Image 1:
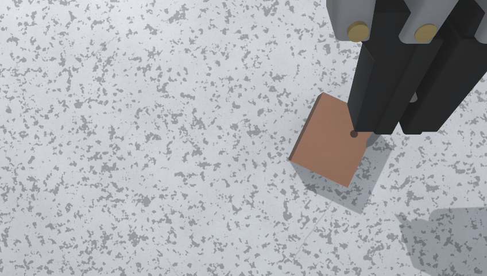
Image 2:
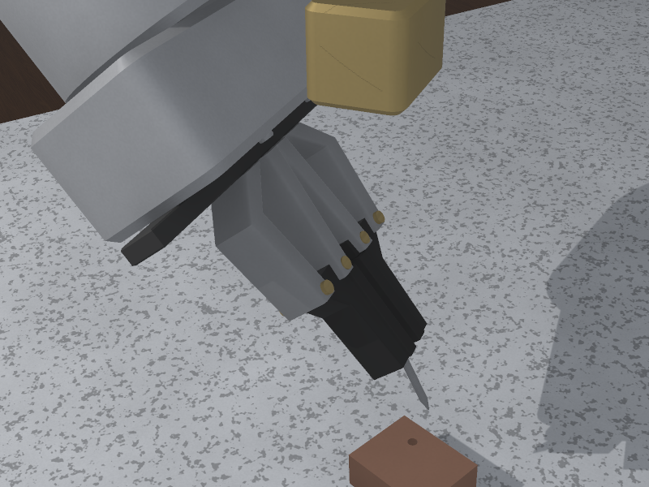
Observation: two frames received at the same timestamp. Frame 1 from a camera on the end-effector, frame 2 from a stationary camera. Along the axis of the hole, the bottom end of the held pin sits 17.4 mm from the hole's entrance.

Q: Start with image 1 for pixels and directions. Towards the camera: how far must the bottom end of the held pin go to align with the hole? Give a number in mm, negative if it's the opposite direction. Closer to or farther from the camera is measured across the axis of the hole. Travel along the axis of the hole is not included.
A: -0.1

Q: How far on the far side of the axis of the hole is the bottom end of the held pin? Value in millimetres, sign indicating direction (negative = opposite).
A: -0.1
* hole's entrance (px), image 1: (354, 133)
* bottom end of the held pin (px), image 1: (366, 147)
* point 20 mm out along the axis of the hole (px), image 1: (368, 132)
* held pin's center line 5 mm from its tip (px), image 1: (370, 141)
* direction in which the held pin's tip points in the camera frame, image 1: [0.00, 0.45, 0.89]
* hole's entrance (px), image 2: (412, 441)
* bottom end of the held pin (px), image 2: (428, 409)
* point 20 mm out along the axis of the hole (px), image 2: (413, 399)
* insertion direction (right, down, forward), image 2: [0.04, 0.84, 0.54]
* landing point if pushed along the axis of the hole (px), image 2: (427, 445)
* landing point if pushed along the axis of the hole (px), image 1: (353, 146)
